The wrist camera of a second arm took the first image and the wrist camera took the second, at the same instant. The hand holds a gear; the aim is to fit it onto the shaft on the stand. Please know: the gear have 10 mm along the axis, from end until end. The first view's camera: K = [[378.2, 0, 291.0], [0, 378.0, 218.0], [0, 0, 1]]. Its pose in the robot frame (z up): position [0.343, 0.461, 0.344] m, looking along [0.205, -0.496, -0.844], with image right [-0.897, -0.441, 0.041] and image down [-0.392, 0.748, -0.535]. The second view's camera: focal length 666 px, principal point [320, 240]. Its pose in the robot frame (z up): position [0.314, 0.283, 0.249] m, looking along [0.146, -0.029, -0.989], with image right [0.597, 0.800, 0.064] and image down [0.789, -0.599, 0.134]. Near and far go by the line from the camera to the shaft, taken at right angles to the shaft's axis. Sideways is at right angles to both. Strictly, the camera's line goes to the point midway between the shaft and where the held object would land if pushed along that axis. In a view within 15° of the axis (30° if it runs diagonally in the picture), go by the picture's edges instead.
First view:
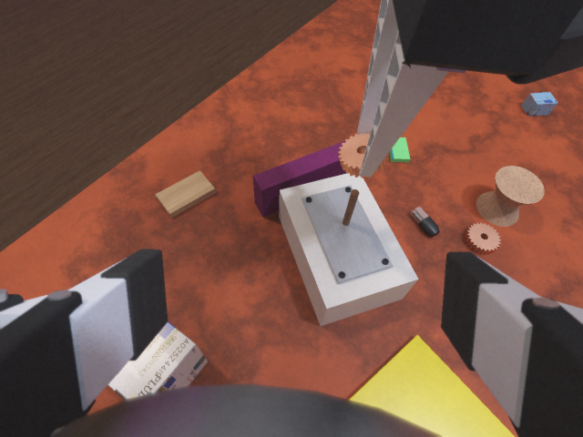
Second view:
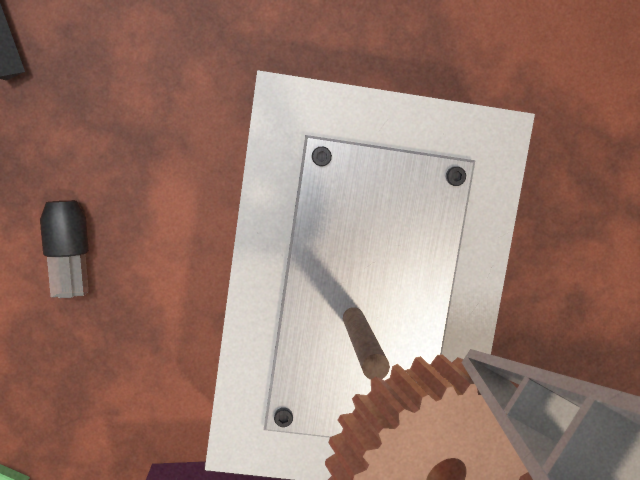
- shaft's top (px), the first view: [355, 192]
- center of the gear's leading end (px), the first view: [364, 159]
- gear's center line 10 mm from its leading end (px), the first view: [362, 149]
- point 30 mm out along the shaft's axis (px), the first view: [362, 168]
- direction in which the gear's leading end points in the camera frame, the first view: [0.31, 0.53, 0.79]
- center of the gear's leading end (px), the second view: [415, 442]
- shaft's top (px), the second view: [376, 367]
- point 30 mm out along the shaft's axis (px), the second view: [399, 417]
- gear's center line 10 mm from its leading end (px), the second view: [445, 478]
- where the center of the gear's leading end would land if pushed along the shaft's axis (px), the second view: [380, 367]
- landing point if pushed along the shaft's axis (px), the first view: [354, 192]
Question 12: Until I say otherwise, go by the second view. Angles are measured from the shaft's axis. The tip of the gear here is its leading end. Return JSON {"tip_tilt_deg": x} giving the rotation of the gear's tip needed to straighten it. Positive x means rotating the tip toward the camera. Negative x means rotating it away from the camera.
{"tip_tilt_deg": -17}
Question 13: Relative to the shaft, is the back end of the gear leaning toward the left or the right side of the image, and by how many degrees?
Toward the right side, 11 degrees
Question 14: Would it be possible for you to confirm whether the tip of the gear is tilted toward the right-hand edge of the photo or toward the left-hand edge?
It is tilted toward the left-hand edge.
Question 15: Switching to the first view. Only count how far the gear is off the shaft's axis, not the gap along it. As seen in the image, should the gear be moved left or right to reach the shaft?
Right
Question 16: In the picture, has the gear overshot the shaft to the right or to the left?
It has overshot to the left.
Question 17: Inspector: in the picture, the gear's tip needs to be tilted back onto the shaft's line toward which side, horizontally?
Left
